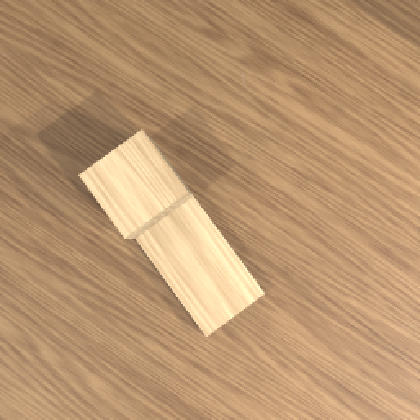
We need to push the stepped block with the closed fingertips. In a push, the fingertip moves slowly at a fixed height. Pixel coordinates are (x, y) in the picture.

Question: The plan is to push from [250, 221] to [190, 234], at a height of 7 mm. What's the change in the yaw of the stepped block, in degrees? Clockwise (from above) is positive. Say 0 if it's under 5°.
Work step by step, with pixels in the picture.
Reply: In the picture, it goes mostly left.
The center of mass is at [157, 209].
The push's line passes below the center of mass.
Pushing left, below the center of mass, turns it clockwise.
Answer: 22
